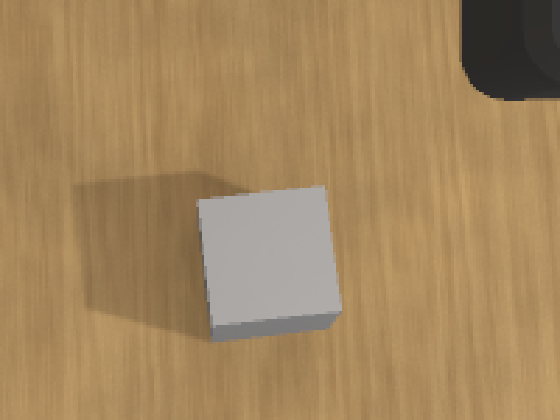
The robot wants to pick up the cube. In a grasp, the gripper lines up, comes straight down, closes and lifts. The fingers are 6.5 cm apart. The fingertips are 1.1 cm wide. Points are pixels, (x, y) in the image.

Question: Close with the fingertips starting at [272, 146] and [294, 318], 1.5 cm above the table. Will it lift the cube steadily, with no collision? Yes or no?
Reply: No
